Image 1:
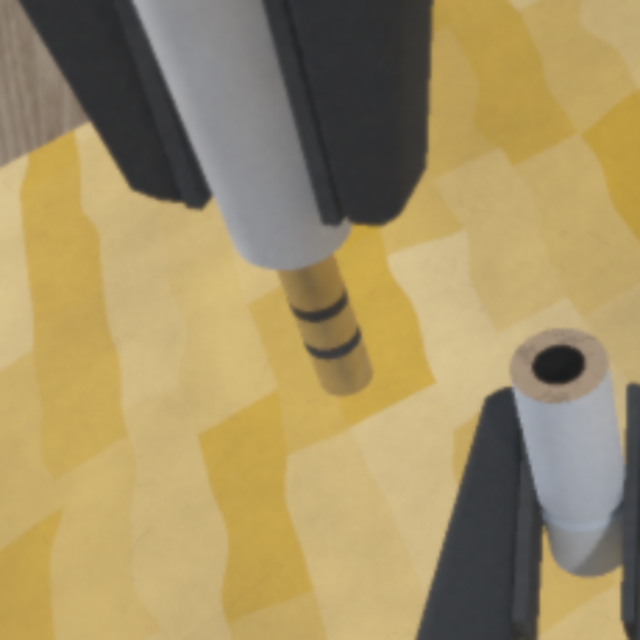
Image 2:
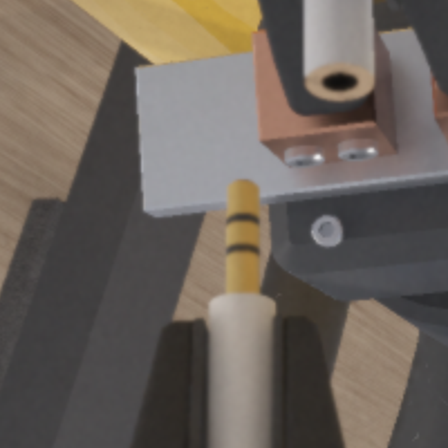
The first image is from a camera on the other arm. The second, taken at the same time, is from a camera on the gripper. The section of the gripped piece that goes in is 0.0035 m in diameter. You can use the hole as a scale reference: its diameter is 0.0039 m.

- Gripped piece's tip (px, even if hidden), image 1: (348, 380)
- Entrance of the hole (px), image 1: (559, 365)
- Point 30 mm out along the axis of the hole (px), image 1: (494, 22)
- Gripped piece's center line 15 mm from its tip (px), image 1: (288, 215)
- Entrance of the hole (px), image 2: (339, 82)
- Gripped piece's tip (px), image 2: (243, 184)
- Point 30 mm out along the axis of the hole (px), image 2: (346, 358)
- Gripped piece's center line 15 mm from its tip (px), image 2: (242, 314)
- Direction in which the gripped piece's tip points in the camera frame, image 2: [-0.04, -0.95, 0.32]
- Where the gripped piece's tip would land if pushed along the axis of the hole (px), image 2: (243, 129)
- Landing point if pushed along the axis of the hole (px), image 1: (370, 442)
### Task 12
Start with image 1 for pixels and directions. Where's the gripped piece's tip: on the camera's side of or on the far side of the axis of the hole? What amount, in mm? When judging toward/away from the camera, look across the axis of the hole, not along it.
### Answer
3 mm to the camera's side
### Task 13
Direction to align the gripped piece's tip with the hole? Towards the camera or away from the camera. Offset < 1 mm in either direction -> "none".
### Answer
Away
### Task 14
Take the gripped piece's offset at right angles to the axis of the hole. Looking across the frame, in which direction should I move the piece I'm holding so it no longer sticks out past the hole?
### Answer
To the right.
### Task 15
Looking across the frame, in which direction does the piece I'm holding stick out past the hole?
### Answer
To the left.
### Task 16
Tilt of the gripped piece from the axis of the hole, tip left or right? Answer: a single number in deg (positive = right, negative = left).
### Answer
0.0
